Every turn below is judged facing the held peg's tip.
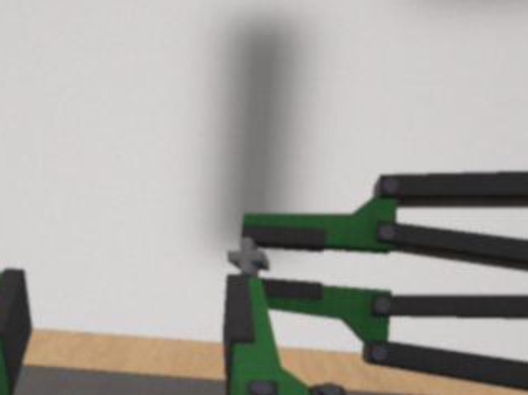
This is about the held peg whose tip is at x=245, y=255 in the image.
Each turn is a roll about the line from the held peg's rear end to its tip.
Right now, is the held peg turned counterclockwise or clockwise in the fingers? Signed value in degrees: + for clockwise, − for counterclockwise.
-3.4
